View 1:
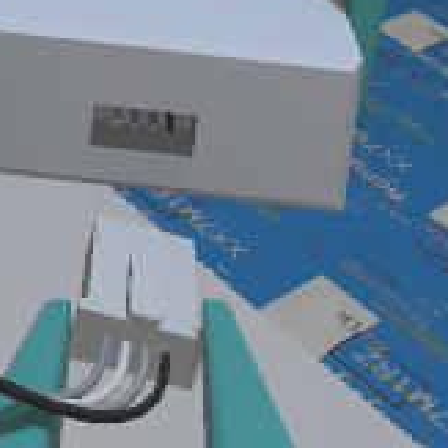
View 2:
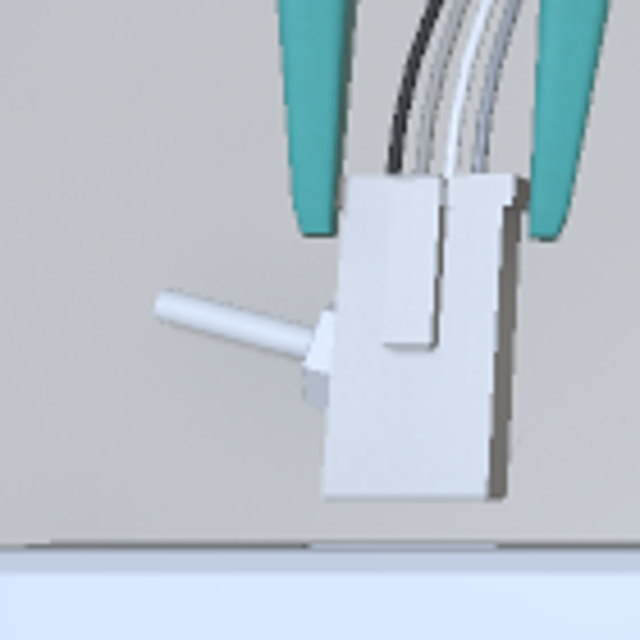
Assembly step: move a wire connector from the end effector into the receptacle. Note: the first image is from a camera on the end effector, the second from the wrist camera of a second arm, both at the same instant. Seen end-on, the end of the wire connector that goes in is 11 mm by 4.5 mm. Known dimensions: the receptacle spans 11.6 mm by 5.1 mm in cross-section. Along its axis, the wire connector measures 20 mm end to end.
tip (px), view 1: [140, 245]
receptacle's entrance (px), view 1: [143, 132]
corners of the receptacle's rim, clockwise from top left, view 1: [94, 103], [198, 115], [192, 160], [88, 148]
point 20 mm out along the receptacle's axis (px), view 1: [139, 217]
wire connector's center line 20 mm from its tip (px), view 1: [135, 348]
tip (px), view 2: [414, 500]
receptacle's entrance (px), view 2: [397, 545]
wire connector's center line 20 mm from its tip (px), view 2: [435, 181]
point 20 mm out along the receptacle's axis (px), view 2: [420, 198]
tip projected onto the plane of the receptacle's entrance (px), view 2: [411, 540]
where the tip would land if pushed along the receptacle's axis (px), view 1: [140, 235]
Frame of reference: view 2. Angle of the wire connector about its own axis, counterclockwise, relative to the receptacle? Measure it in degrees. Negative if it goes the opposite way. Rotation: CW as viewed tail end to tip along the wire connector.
-9
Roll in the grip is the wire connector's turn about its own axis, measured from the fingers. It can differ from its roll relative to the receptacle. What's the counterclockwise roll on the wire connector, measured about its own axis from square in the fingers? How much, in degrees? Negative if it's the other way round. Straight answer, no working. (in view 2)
-15
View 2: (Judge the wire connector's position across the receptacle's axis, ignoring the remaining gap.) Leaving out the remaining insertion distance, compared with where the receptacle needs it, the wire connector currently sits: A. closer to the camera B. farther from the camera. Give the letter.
B
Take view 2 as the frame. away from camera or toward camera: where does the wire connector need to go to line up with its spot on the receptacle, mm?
toward camera, 11.6 mm
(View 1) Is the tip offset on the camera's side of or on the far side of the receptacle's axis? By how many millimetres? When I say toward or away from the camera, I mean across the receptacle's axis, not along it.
far side, 11.6 mm
